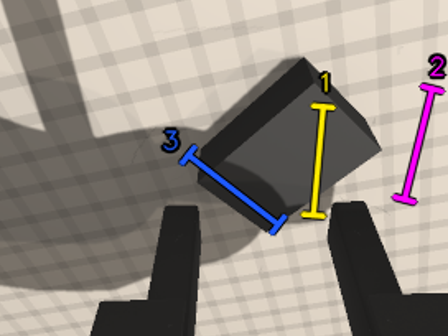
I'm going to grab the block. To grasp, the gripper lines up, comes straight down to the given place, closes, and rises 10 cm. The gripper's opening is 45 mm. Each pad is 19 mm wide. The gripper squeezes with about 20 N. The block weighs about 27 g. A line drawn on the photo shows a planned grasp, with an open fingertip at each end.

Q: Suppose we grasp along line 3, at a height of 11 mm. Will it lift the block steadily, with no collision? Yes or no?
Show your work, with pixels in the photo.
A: Open fingertips: (188, 155) and (278, 224)
Way in: clear.
The fingers overlap it by 8 mm from their tips.
Width at the pads: 31 mm
Once gripped, the pads press on it head-on.
Weight: about 27 g
Center of mass: (284, 149), 21 mm horizontally from the middle of where it's gripped
The pads can hold that.
Answer: Yes
